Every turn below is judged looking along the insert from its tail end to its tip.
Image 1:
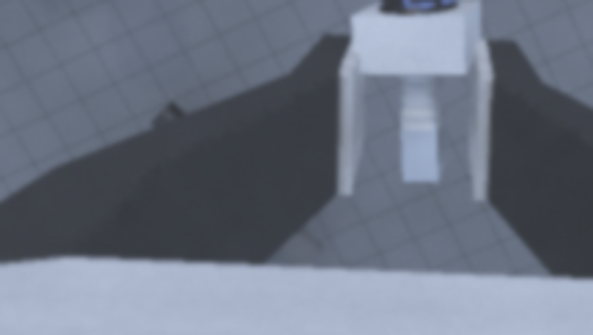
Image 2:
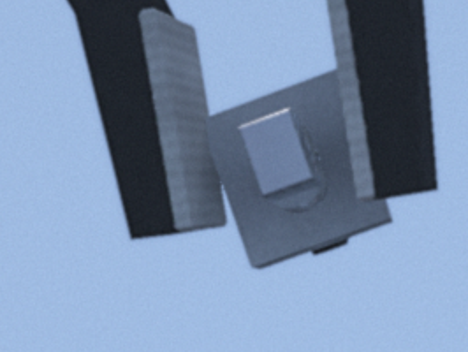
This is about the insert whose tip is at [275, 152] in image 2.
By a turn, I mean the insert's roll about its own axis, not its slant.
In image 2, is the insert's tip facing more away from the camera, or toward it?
toward
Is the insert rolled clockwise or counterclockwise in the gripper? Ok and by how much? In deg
11 degrees clockwise
